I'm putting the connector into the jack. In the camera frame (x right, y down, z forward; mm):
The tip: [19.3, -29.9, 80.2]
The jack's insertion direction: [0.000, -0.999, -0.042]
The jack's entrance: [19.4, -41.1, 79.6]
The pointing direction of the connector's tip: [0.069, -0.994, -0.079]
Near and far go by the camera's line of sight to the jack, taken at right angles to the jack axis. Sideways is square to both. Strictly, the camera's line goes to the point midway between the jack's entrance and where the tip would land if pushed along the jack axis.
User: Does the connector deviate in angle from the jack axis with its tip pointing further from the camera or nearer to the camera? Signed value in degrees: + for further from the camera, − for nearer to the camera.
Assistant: -1
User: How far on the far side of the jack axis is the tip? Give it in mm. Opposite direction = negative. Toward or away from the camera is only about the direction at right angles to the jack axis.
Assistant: 0.1
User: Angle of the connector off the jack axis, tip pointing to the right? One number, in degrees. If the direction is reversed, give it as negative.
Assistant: 4
